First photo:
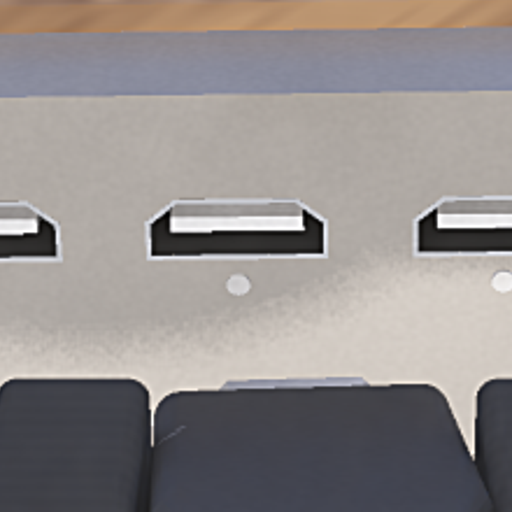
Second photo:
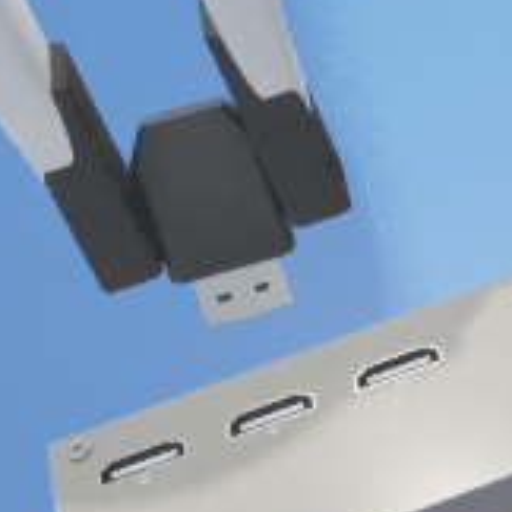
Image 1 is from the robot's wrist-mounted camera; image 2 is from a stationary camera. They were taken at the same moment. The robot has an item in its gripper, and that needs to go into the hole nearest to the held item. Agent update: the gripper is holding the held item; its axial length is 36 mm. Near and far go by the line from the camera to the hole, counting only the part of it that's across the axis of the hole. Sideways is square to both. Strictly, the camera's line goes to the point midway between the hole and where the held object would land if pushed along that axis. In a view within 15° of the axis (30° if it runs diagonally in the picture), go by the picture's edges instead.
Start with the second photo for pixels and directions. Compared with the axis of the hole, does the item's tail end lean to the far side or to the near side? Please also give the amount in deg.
far side, 19 degrees
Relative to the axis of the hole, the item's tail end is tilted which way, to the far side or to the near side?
far side
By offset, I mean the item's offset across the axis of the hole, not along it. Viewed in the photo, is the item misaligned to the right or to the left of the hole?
Right
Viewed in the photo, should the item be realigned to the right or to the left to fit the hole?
Left
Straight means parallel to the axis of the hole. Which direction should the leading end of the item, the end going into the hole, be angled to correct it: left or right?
right
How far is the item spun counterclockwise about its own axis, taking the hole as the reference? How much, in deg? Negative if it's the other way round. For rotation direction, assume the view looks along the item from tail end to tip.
-1
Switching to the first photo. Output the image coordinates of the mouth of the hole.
(236, 229)
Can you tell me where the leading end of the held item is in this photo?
(294, 407)
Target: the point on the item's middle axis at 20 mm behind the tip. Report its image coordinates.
(312, 503)
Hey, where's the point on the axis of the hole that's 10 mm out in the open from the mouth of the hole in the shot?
(231, 297)
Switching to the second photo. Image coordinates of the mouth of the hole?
(270, 413)
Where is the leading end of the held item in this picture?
(251, 311)
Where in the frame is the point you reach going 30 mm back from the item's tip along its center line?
(193, 144)
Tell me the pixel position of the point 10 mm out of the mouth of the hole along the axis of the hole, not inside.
(249, 372)
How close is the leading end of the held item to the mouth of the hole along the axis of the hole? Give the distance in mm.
23 mm
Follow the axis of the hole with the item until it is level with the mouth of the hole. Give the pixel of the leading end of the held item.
(300, 405)
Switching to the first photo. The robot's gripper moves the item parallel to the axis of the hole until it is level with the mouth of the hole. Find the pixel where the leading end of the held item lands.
(298, 237)
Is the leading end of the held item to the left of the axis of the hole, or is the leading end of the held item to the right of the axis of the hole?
right
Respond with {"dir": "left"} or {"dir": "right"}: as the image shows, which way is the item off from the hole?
{"dir": "right"}
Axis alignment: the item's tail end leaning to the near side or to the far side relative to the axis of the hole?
near side
